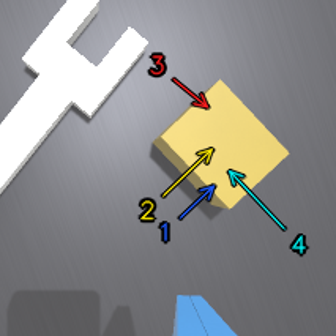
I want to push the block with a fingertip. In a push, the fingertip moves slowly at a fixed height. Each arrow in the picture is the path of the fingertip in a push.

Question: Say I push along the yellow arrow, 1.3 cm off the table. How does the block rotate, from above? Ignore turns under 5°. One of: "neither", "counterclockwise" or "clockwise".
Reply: neither
